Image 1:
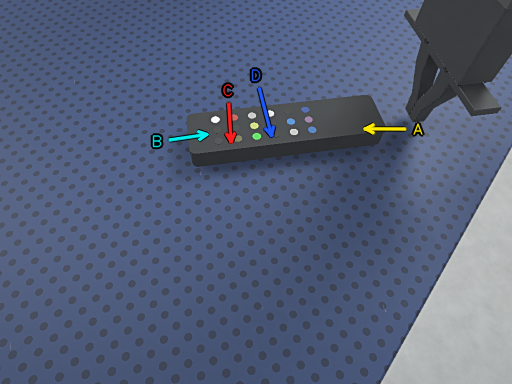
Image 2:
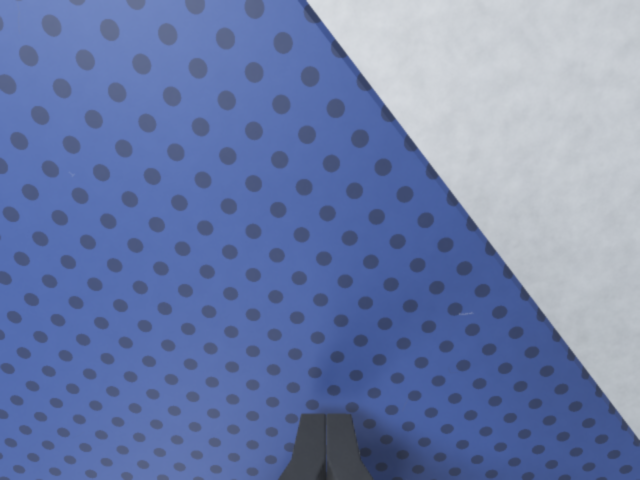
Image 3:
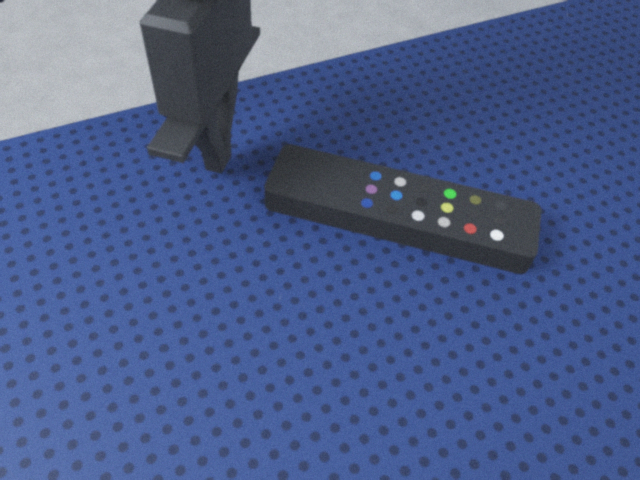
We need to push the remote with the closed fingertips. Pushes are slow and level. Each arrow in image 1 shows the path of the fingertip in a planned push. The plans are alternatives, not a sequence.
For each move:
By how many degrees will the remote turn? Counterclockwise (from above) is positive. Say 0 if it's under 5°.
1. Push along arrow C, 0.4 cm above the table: 22
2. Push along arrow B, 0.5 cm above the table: 0
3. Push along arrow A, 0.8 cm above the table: 0
